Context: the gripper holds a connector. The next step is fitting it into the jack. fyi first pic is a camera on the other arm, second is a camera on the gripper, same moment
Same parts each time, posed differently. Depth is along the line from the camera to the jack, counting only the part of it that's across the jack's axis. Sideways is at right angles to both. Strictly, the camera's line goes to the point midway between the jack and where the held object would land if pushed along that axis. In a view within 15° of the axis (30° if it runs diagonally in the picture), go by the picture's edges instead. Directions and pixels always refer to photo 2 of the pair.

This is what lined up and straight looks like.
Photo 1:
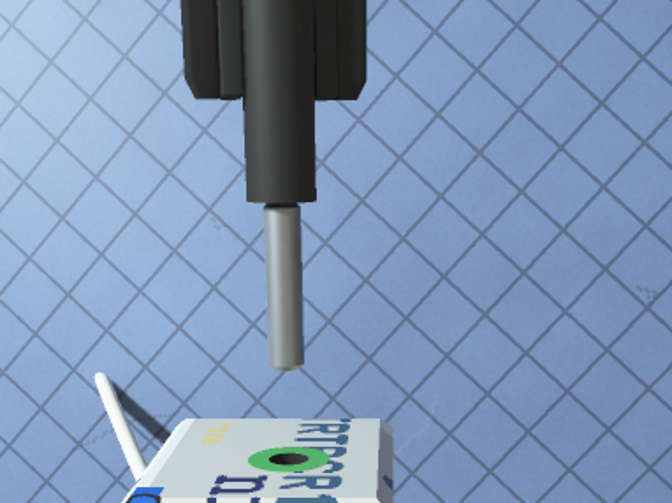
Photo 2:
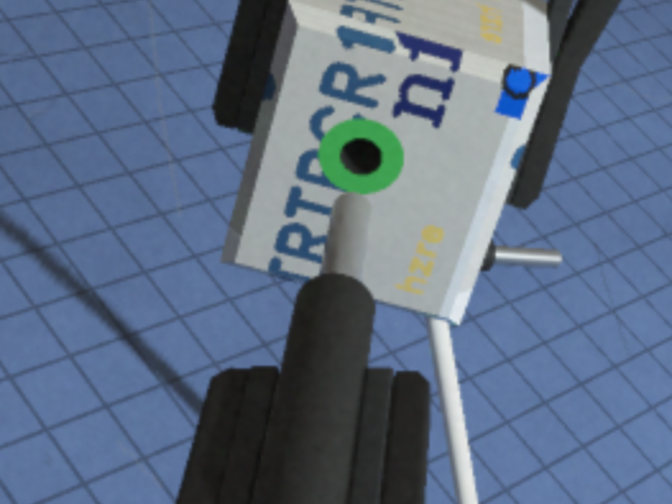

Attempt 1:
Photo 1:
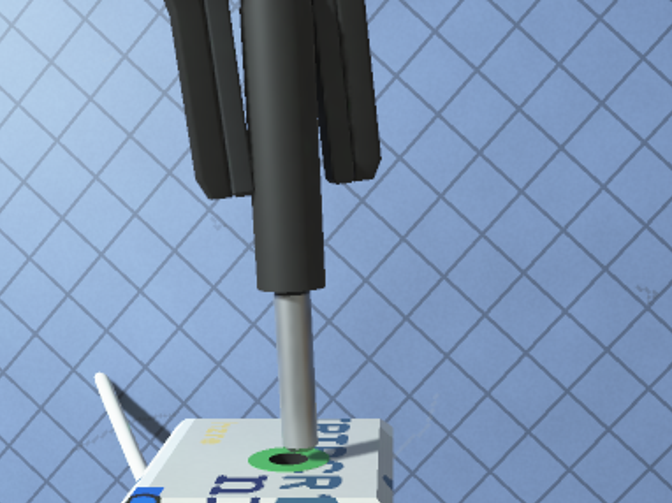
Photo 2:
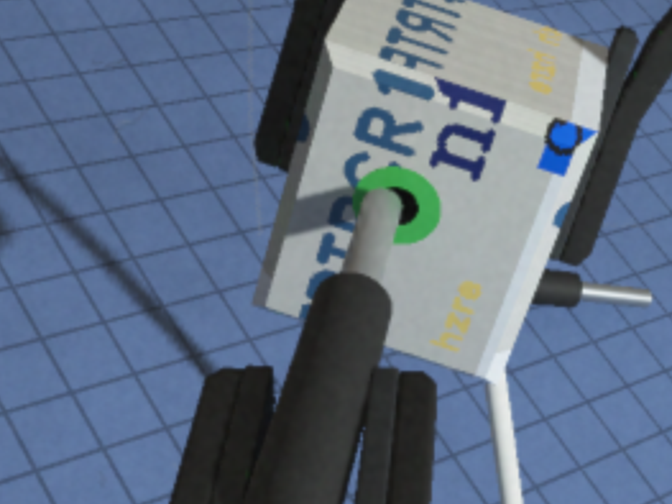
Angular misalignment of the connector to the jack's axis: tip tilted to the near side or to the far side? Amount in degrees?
Near side, 1°
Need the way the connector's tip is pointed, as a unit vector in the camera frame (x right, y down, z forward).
[0.10, -0.51, 0.85]

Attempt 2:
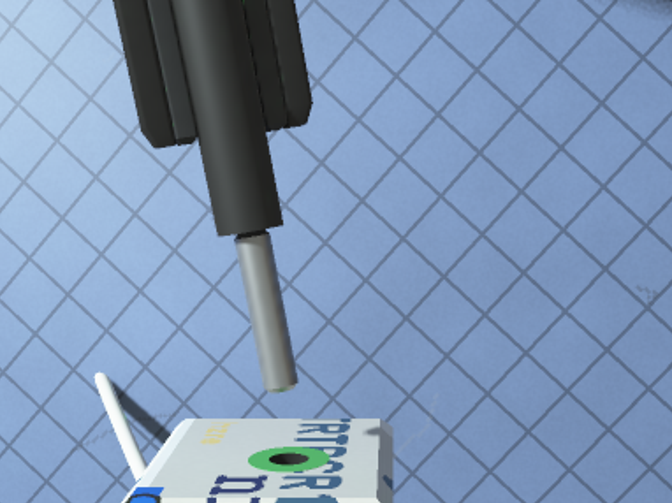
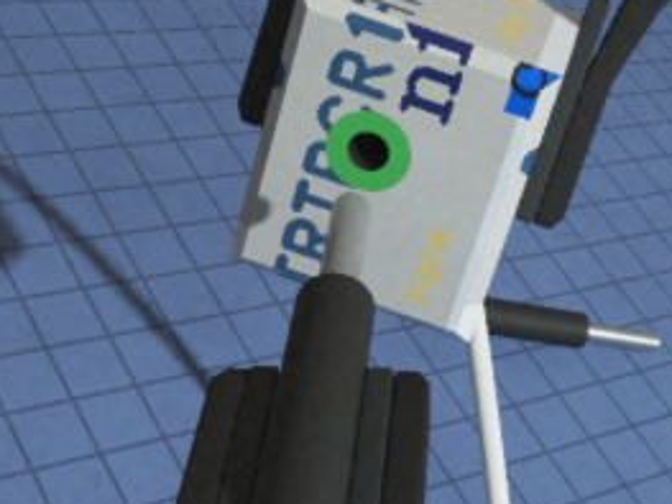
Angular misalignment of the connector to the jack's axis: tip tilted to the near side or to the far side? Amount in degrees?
Near side, 1°
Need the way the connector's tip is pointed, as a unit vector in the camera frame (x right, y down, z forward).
[0.01, -0.50, 0.87]

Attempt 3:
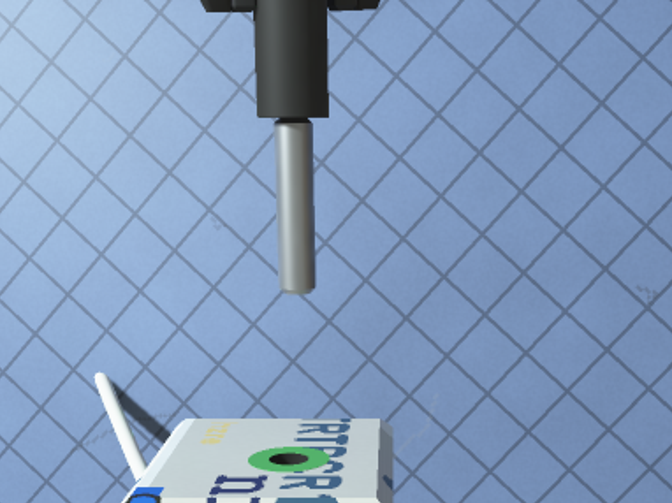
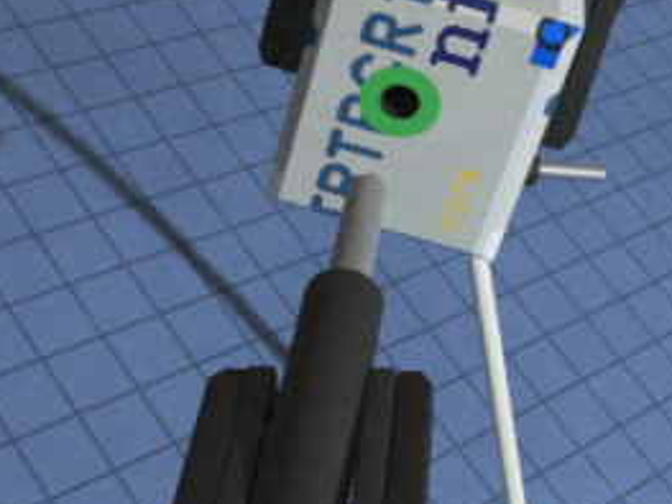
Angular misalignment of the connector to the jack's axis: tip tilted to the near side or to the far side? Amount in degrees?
0°
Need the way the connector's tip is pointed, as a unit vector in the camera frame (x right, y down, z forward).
[0.06, -0.56, 0.82]

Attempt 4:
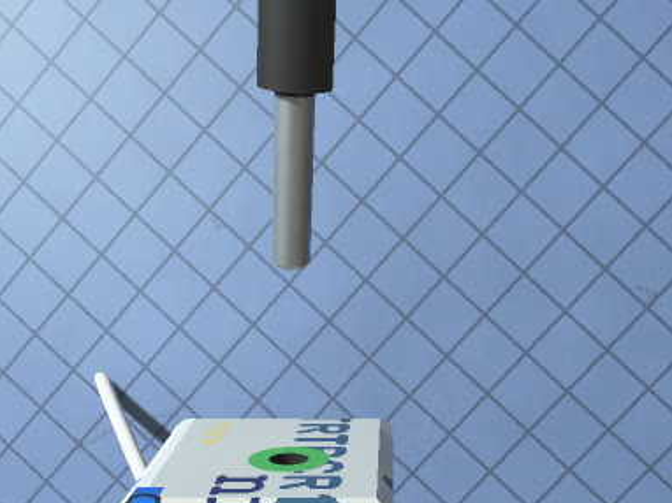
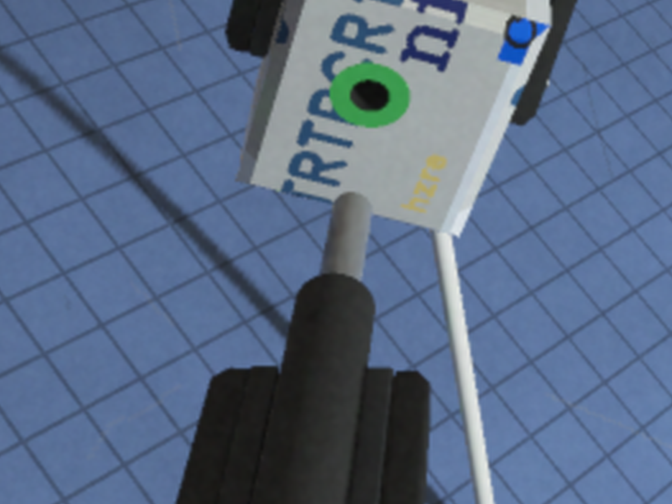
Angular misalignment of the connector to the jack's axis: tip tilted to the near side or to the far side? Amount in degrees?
Far side, 11°
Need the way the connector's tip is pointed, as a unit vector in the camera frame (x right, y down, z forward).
[0.01, -0.50, 0.87]

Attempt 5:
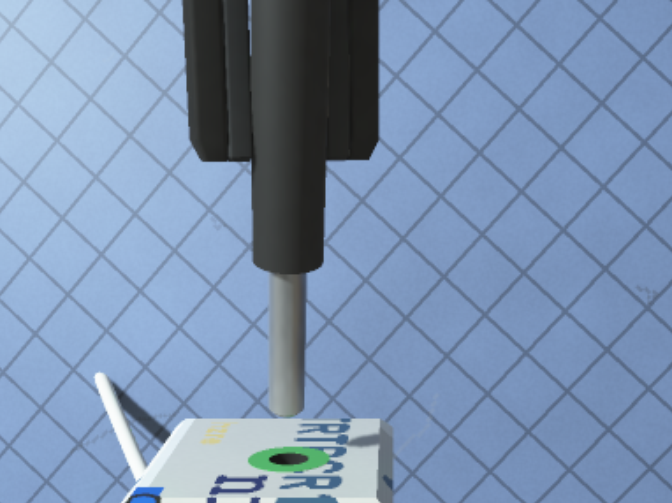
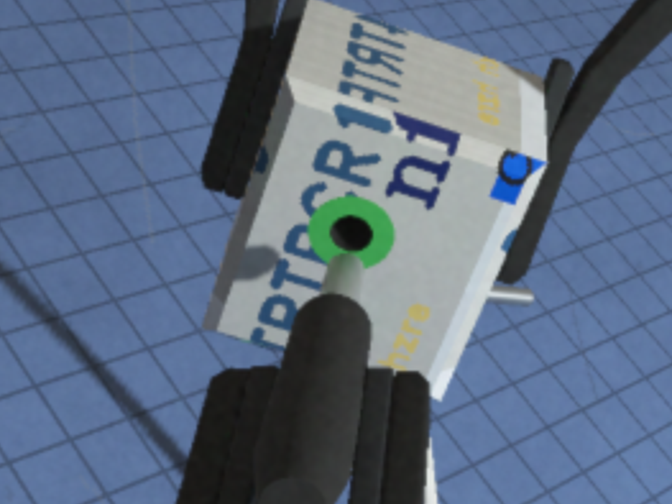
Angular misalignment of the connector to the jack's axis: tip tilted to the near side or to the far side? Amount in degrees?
Far side, 15°
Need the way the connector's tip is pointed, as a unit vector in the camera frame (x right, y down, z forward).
[-0.02, -0.26, 0.96]
